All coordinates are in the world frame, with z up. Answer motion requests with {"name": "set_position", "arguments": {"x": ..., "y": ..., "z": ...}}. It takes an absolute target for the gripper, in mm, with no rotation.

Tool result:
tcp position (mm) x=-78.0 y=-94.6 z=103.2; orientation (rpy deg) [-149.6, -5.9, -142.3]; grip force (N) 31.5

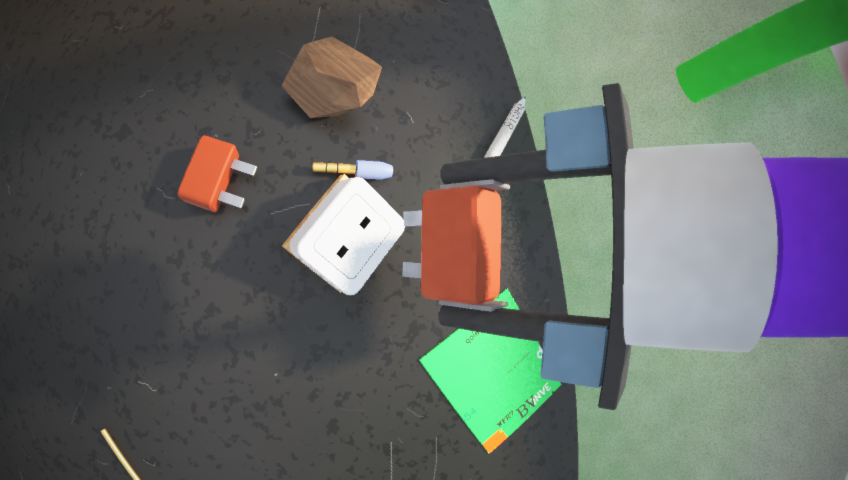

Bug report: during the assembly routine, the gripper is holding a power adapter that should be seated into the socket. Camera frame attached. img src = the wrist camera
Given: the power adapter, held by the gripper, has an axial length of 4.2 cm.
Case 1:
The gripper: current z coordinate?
103.2
